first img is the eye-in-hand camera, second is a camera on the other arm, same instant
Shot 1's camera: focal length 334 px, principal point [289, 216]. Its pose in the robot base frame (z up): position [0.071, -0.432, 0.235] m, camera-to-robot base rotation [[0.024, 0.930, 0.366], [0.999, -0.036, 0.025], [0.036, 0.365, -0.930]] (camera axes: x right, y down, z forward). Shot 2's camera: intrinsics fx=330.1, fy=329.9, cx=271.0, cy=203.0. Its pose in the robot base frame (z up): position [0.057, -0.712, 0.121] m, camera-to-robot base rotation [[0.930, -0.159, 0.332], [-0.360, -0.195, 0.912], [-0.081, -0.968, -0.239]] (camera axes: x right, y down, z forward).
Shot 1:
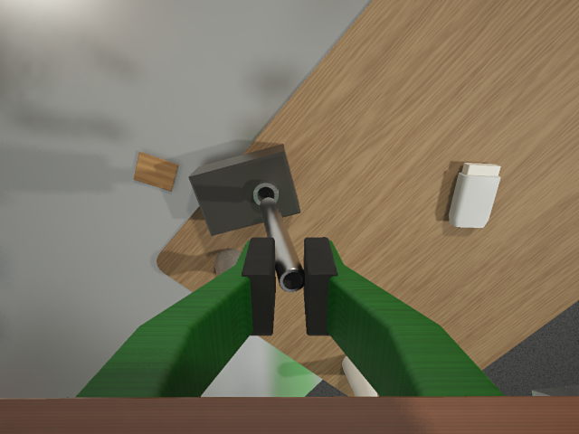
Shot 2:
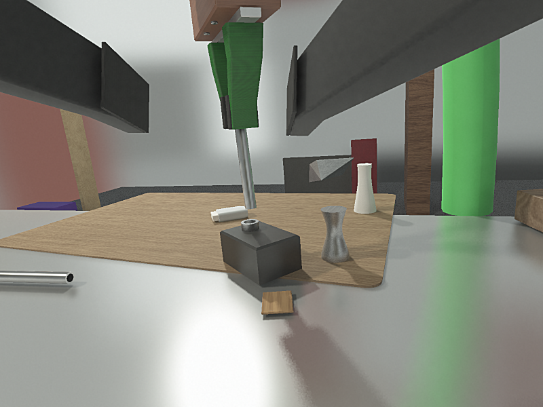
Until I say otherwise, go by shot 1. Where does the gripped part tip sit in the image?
[268, 205]

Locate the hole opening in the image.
[265, 195]

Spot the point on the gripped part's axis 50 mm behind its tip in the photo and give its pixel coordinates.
[280, 242]

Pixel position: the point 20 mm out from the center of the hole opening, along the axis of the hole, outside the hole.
[264, 206]

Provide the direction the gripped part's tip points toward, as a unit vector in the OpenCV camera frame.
[-0.17, -0.36, 0.92]

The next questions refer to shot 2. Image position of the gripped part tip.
[251, 208]

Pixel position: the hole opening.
[249, 221]

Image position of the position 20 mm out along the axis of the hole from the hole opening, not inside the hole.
[247, 199]

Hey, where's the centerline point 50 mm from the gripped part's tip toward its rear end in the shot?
[243, 151]

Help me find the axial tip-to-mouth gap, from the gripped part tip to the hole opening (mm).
11.4 mm

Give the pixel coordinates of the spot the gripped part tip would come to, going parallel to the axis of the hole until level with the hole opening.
[252, 220]

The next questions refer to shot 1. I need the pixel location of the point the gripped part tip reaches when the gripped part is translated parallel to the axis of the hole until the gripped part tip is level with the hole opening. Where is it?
[268, 199]

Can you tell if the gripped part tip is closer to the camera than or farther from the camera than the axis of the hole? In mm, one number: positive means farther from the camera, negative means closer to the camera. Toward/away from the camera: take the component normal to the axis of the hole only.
+2.7

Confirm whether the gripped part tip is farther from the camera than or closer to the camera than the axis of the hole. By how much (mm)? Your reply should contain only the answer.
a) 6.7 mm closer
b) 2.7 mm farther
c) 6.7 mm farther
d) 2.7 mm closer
b

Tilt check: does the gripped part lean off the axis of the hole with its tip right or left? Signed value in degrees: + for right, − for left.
-7.4

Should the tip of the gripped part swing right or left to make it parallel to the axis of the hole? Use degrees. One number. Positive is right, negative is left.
+7.4

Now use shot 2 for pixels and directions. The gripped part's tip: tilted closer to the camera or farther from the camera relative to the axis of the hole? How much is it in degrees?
Closer, 7.2°
